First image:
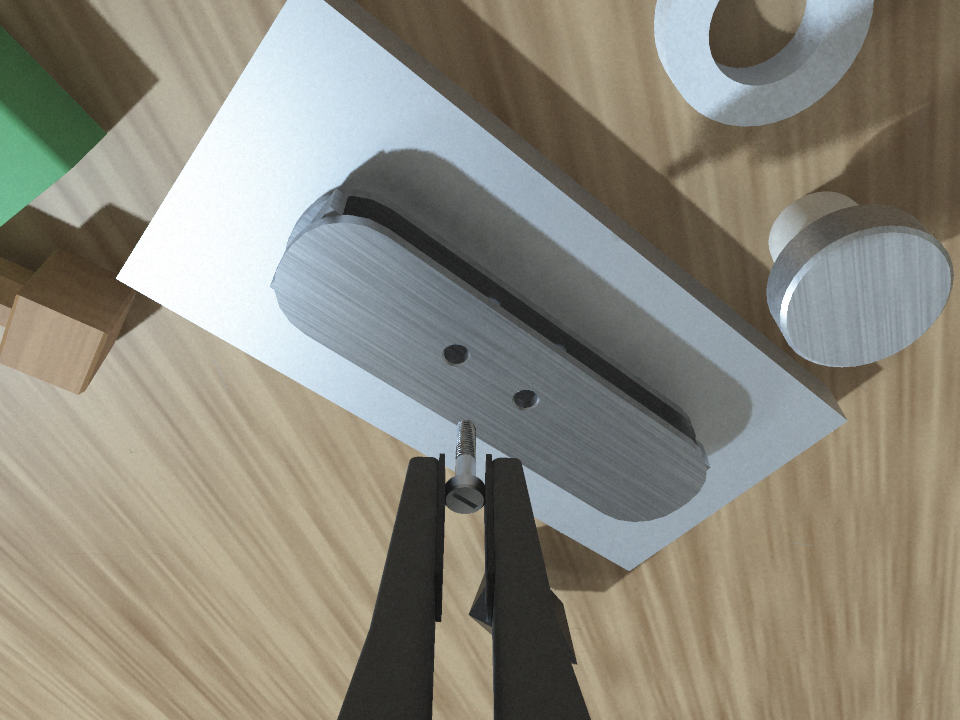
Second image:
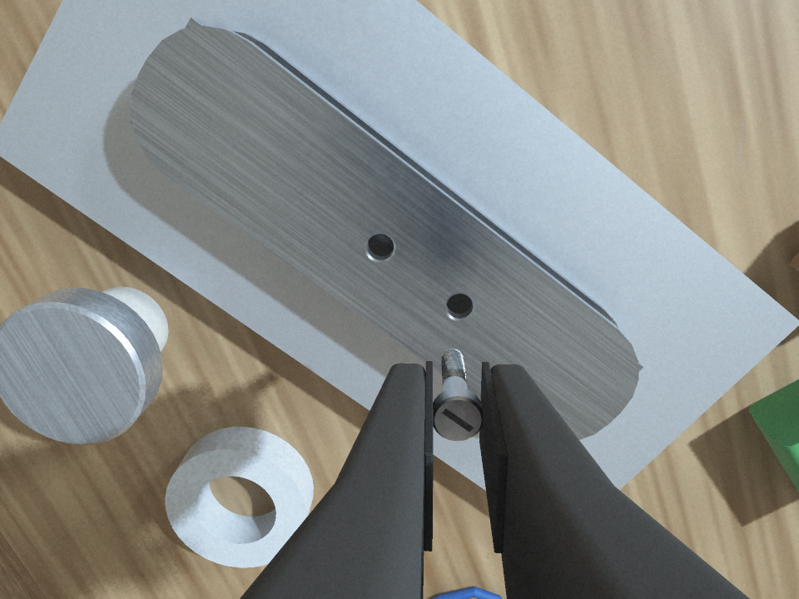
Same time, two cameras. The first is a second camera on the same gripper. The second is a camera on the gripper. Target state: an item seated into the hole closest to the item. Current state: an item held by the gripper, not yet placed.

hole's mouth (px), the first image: (456, 355)
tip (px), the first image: (466, 426)
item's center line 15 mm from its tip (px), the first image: (465, 479)
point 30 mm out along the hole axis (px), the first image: (454, 446)
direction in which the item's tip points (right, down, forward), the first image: [0.00, -0.59, 0.81]
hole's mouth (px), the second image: (459, 306)
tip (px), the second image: (452, 358)
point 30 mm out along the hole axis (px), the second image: (467, 368)
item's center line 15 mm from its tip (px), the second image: (456, 401)
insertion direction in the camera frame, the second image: [0.05, -0.35, 0.94]
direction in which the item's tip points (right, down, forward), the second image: [0.04, -0.37, 0.93]
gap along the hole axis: 24.8 mm
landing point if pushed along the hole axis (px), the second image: (448, 309)
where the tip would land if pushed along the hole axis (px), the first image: (466, 353)

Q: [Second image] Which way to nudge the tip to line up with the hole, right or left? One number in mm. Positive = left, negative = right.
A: -2.4

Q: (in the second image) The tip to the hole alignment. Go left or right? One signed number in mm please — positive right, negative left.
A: 2.4

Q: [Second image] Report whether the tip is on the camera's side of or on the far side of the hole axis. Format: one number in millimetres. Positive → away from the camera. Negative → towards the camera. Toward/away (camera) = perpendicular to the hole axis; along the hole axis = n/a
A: 0.2

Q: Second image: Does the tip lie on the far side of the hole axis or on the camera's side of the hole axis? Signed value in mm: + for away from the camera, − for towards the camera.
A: 0.2

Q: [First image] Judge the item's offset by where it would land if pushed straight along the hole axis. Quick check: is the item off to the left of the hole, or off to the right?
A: It's off to the right.

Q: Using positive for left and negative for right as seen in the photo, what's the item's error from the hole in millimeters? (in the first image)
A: -2.3 mm
